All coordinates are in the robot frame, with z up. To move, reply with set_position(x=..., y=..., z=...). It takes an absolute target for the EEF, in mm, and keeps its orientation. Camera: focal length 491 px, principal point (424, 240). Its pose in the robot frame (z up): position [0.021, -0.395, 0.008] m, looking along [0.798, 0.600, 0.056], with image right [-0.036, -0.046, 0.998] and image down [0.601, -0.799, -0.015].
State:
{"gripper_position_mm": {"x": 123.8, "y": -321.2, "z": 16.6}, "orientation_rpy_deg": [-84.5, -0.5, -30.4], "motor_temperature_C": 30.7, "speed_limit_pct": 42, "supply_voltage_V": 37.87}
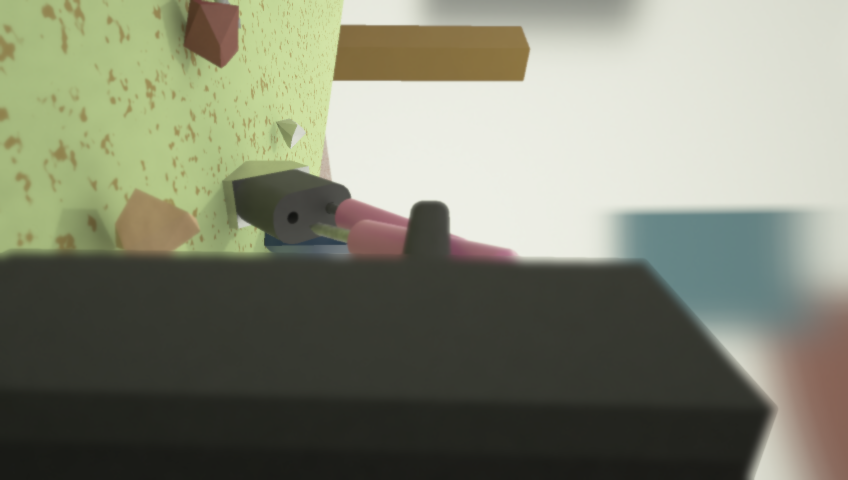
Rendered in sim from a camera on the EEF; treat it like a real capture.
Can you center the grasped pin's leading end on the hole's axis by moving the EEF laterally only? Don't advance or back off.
set_position(x=122.8, y=-321.2, z=16.1)
